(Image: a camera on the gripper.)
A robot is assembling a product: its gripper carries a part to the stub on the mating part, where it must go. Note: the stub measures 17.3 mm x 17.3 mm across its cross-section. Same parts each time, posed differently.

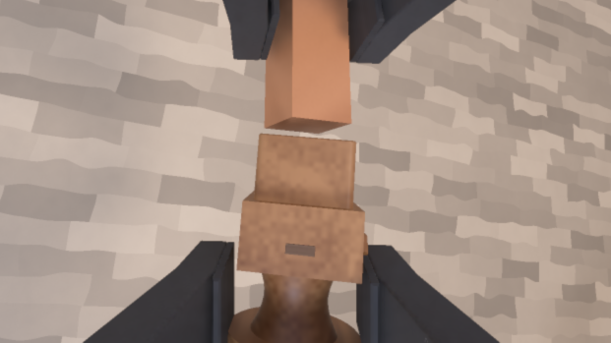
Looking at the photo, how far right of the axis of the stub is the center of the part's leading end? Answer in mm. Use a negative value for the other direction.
0

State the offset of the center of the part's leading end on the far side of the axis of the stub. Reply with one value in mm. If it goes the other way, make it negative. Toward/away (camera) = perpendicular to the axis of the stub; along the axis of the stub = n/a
0
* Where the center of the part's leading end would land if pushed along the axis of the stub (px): (306, 126)
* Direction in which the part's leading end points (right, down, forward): [0.08, -0.98, 0.15]

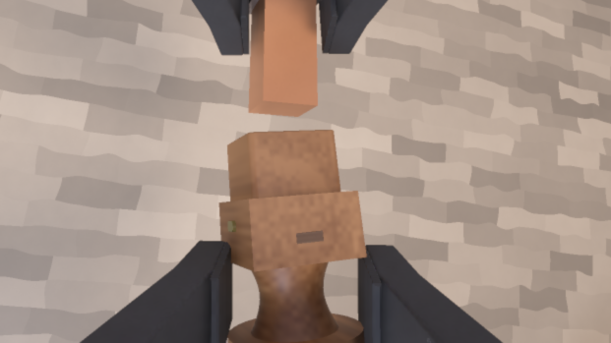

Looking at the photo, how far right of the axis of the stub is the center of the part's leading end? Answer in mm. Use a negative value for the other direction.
-1

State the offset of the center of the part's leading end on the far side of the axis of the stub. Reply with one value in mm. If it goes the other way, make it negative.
-15
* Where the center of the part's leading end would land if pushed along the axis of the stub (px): (278, 97)
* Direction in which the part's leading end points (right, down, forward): [-0.08, -0.96, 0.26]

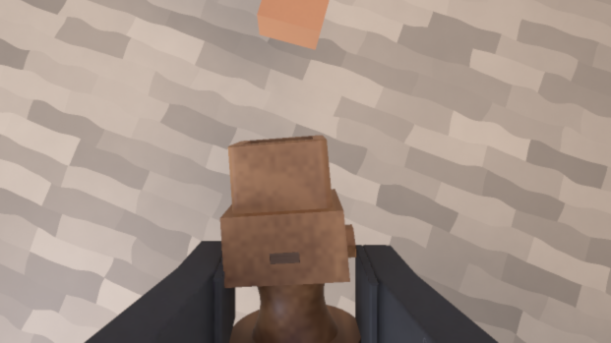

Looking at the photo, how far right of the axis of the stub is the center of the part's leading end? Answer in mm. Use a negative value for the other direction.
6

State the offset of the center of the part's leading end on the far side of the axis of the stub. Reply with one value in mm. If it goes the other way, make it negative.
-2
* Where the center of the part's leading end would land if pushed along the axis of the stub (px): (308, 36)
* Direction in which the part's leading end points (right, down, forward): [-0.08, -0.99, 0.09]

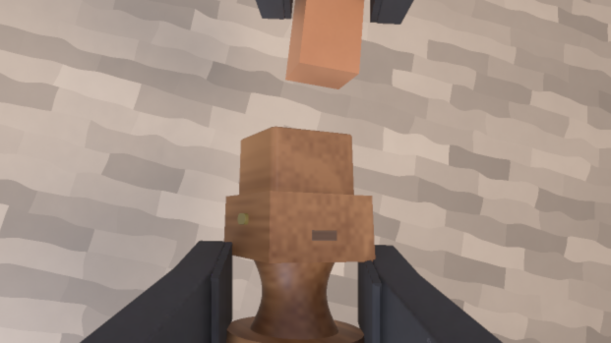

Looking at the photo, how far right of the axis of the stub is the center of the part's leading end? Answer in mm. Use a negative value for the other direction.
-6

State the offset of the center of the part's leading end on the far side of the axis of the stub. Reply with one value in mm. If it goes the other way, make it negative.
-1
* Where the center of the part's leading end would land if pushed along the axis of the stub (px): (301, 73)
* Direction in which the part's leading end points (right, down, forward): [0.02, -0.95, 0.30]

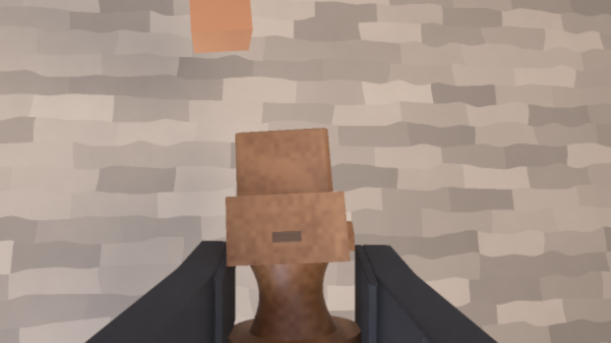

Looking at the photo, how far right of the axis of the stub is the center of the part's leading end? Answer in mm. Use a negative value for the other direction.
15

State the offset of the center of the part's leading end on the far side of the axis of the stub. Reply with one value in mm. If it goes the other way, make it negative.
-1
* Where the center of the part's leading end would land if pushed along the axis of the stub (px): (271, 36)
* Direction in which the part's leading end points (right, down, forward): [-0.04, -0.96, 0.28]
